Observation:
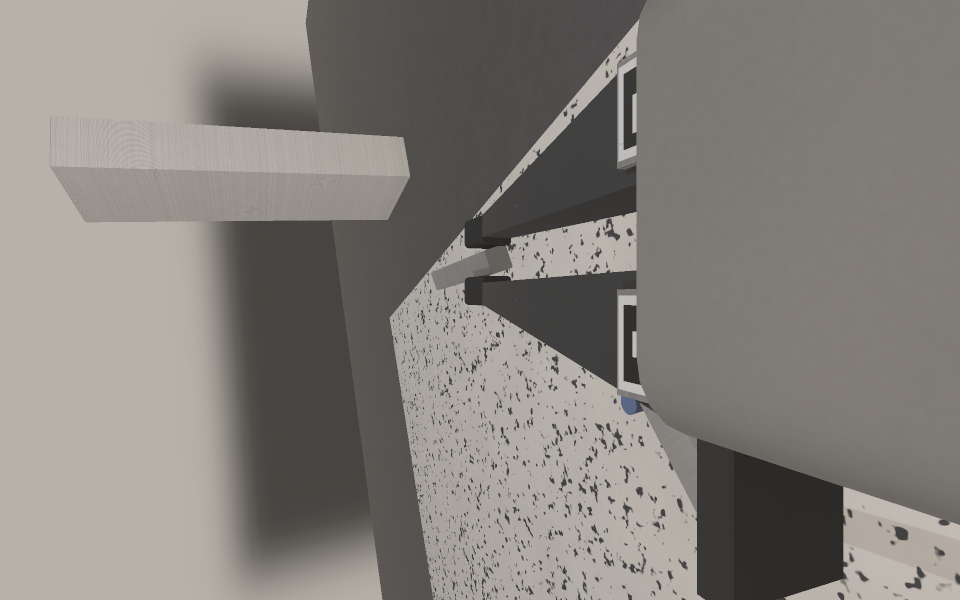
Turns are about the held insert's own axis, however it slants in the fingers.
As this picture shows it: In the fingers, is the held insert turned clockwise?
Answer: No
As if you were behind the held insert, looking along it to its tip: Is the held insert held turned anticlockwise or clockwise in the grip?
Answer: Anticlockwise
